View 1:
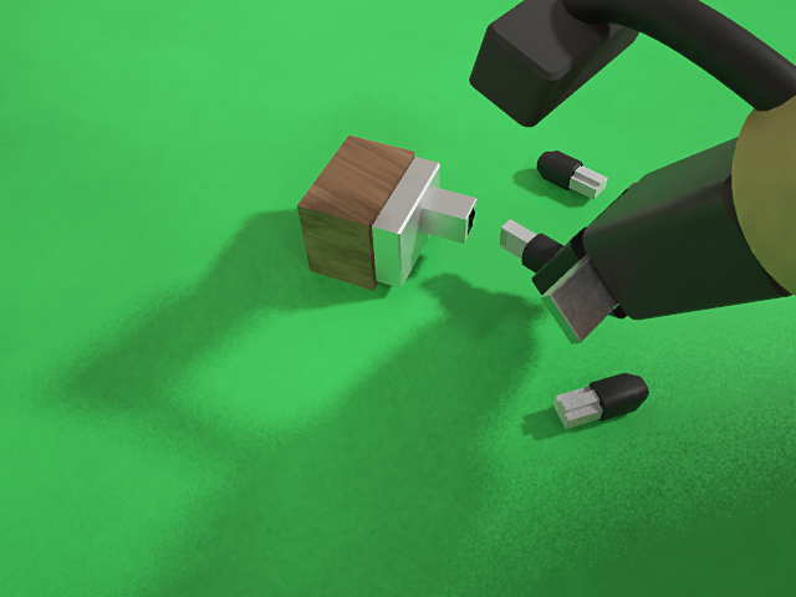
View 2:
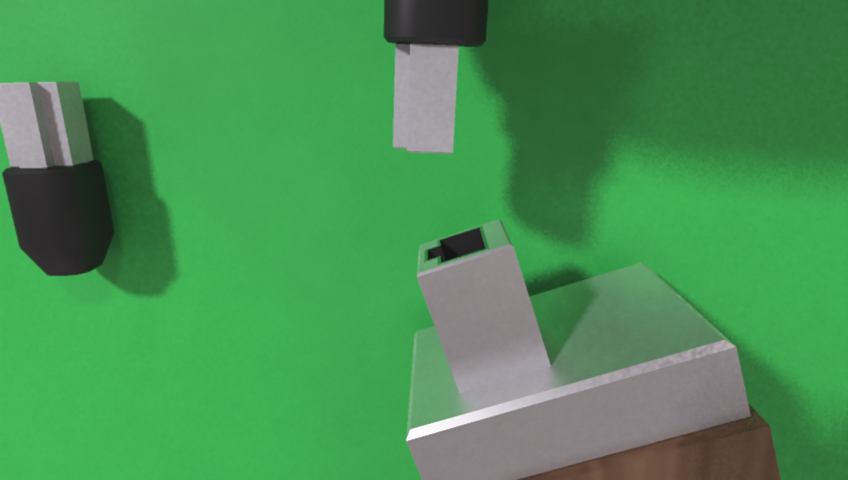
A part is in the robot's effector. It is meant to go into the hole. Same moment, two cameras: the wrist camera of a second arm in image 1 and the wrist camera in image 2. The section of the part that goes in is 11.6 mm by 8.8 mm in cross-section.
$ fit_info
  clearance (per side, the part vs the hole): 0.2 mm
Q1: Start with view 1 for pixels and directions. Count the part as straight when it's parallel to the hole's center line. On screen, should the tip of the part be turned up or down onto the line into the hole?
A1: down
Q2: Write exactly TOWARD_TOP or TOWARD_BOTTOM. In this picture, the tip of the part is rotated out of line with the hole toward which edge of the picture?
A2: TOWARD_TOP
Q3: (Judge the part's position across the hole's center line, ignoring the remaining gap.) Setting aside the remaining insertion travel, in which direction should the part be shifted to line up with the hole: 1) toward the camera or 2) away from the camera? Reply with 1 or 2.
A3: 1
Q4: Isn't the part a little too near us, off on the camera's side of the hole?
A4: No
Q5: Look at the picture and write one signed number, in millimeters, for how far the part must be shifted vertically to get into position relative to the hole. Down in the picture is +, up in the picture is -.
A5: -0.8 mm
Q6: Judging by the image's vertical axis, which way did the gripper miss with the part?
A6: Down
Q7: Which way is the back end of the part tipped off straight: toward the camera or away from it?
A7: The back end is tipped toward the camera.
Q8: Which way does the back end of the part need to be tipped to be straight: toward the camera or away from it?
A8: The back end needs to be tipped away from the camera.
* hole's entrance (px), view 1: (470, 221)
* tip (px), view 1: (504, 232)
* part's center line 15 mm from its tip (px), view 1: (531, 248)
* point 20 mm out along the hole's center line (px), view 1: (513, 232)
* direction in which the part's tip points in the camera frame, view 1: [-0.72, -0.52, 0.47]
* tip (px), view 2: (429, 147)
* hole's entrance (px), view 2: (461, 244)
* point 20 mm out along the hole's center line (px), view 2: (420, 123)
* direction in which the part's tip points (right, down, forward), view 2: [-0.04, 0.95, 0.30]
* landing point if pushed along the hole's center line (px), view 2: (461, 242)
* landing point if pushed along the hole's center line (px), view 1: (470, 223)
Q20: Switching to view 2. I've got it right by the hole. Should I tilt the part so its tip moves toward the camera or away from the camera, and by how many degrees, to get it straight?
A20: Tip toward the camera, 2°
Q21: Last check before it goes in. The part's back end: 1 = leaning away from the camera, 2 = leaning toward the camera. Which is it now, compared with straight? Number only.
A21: 2
